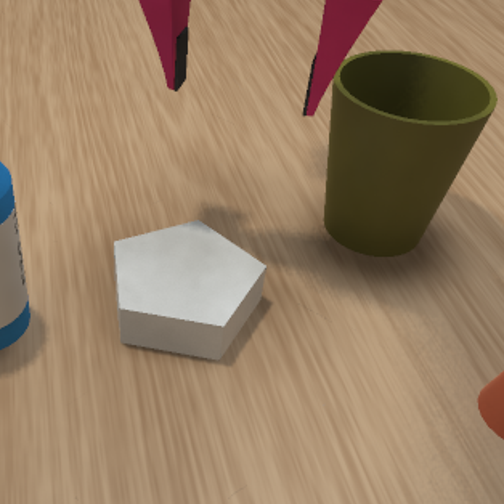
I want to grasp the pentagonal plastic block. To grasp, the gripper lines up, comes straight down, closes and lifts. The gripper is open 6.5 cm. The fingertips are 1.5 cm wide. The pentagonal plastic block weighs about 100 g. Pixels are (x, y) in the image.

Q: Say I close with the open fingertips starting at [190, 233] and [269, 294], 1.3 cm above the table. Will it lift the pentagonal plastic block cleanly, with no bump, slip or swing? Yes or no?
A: Yes
